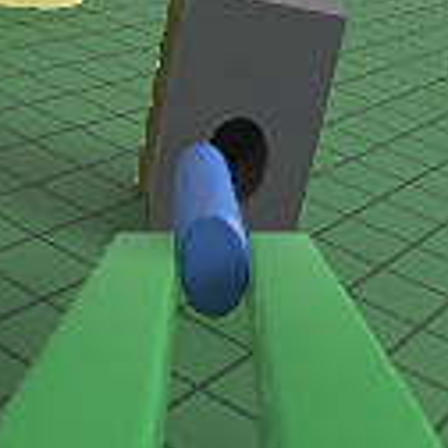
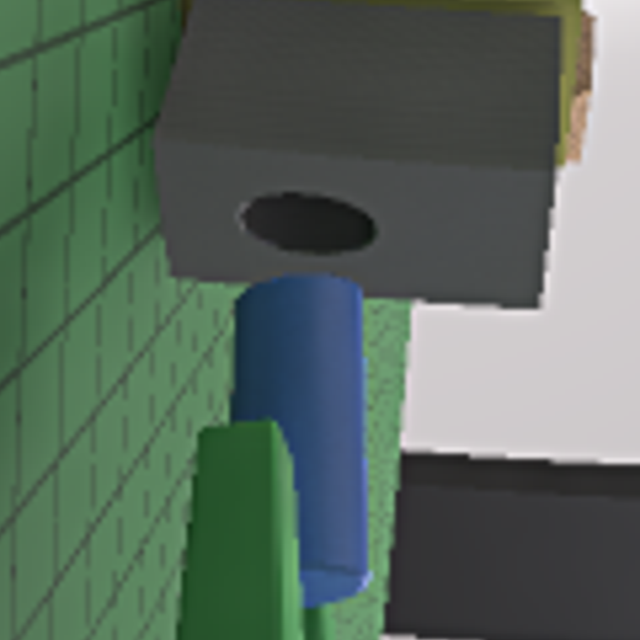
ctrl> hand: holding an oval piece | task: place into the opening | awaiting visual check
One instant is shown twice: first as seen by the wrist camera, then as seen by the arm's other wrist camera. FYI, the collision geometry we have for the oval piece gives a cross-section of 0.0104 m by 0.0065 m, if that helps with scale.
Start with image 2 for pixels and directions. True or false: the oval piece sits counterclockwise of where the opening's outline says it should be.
True.
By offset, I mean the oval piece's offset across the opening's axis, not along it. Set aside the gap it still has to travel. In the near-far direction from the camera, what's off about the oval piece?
It's too near the camera.
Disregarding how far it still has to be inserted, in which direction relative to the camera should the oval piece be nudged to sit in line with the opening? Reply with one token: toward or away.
away
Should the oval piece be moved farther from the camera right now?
Yes
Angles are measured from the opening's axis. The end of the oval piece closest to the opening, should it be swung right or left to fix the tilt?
It should be swung right.
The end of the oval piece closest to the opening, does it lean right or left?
It leans left.
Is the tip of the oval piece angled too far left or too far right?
Too far left
